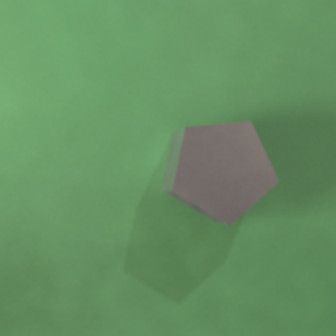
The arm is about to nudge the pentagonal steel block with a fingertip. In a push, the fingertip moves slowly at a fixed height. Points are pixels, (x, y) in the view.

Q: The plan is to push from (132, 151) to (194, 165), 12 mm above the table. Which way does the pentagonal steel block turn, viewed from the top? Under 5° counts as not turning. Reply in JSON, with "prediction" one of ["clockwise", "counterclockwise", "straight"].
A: {"prediction": "straight"}

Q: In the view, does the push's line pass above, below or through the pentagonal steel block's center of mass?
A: Through it

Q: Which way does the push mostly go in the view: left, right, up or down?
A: right
